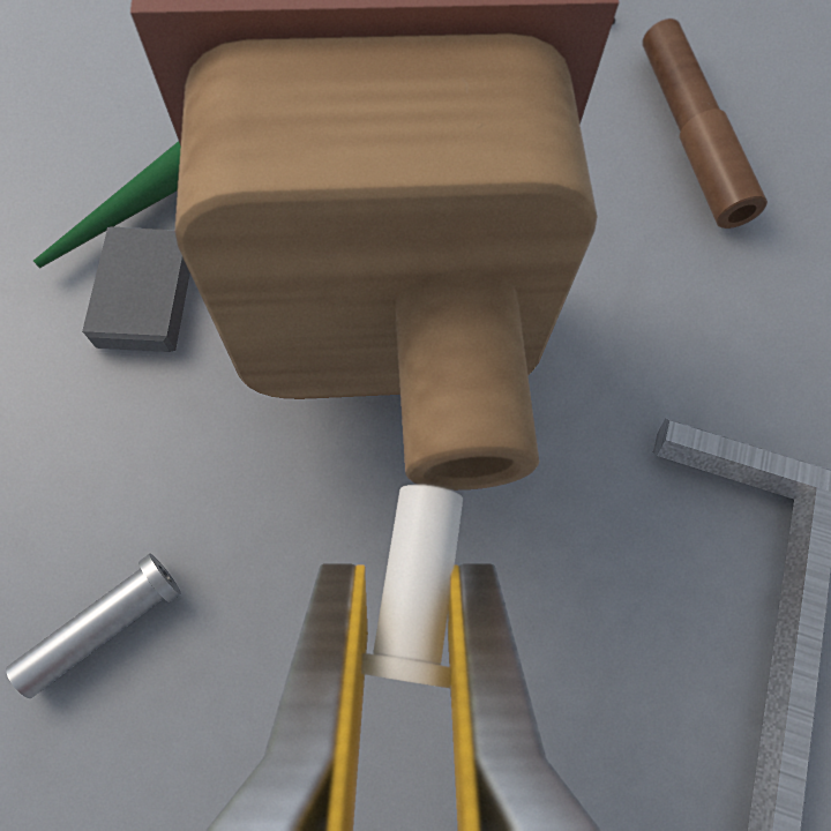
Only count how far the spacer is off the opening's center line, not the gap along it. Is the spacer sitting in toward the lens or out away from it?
out
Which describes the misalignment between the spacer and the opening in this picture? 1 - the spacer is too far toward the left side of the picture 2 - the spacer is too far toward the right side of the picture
1
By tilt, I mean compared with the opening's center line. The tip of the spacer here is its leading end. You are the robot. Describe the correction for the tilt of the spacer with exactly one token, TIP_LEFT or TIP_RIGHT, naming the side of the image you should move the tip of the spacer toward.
TIP_LEFT
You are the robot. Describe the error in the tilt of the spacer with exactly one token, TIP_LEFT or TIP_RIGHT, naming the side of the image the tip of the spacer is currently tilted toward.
TIP_RIGHT
